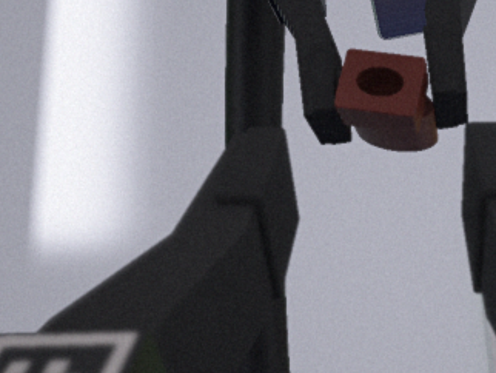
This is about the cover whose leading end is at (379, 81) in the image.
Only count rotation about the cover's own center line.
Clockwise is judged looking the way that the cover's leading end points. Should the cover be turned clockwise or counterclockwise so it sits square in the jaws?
Clockwise
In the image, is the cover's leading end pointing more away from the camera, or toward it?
Toward
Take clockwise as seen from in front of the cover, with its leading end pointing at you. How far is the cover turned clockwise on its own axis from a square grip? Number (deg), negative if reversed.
17.4
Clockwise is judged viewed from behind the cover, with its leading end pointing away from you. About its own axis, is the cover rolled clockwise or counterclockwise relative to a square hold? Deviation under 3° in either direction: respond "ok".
Counterclockwise
